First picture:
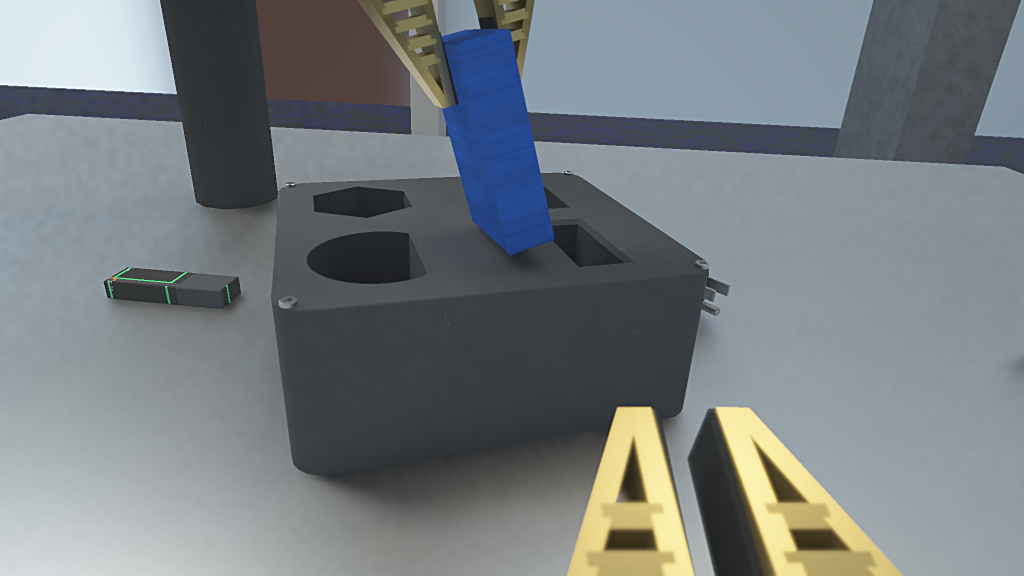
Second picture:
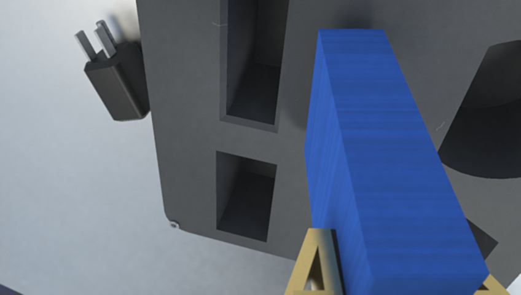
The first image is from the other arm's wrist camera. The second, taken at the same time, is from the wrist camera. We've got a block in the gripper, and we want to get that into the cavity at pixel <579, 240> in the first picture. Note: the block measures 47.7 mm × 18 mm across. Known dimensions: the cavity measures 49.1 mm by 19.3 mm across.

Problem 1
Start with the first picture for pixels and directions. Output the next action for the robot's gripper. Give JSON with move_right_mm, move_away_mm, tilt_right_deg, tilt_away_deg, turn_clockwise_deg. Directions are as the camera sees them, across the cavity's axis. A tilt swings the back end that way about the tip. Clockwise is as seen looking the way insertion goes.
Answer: {"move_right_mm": 28.4, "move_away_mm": 10.6, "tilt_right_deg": 15, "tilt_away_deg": 3, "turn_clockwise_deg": 3}

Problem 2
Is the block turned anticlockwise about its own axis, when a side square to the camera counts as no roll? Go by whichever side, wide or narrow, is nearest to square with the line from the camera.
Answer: Yes
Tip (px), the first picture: [510, 230]
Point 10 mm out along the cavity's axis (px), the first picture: [582, 217]
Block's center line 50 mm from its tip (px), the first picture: [480, 106]
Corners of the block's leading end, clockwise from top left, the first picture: [474, 221], [509, 209], [552, 240], [511, 255]
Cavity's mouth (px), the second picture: [252, 66]
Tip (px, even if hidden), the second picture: [338, 96]
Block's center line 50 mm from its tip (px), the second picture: [368, 228]
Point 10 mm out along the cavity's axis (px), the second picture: [244, 82]
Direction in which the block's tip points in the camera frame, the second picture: [-0.01, -0.70, 0.71]
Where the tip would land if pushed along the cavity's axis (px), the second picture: [340, 85]
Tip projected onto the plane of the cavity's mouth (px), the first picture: [510, 244]
